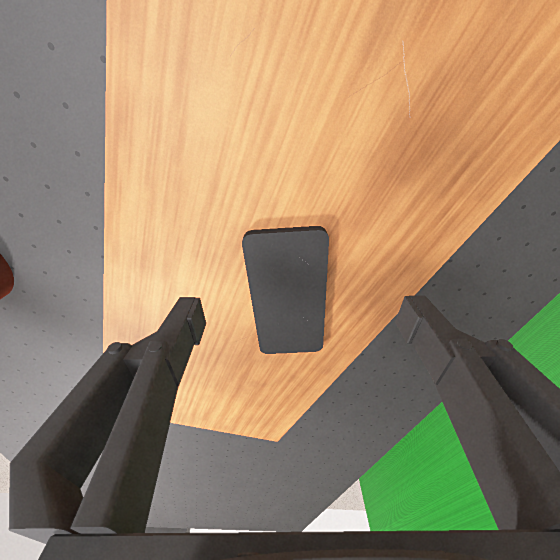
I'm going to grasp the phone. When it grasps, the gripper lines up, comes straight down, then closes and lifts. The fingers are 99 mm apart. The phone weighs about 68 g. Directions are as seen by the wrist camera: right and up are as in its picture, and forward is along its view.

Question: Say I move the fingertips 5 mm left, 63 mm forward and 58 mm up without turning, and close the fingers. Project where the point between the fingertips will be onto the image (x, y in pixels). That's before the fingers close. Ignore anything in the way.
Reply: (287, 223)

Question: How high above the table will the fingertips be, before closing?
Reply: 6 mm

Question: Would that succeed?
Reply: No

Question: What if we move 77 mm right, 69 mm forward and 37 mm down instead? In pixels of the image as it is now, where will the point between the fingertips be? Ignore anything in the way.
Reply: (391, 345)

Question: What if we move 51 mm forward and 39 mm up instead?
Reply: (295, 246)
